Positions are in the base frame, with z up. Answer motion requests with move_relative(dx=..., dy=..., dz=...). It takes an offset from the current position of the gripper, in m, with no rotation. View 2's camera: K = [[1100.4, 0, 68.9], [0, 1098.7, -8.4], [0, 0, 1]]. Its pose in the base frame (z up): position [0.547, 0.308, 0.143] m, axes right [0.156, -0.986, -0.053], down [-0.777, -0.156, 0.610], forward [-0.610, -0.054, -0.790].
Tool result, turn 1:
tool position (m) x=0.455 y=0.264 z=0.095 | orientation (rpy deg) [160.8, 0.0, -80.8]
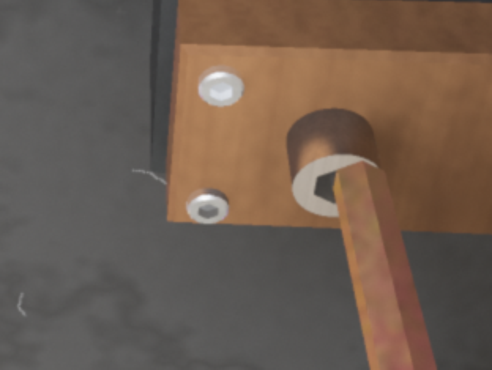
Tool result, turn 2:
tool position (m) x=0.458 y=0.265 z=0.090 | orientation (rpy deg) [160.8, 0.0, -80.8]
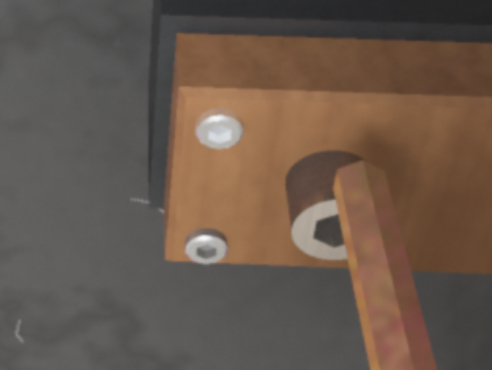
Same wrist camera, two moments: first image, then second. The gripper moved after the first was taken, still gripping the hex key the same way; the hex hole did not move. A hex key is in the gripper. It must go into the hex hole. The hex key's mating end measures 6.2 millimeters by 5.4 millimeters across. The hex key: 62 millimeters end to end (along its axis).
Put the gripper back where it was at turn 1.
move_relative(dx=-0.003, dy=-0.001, dz=0.005)

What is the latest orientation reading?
[160.8, 0.0, -80.8]
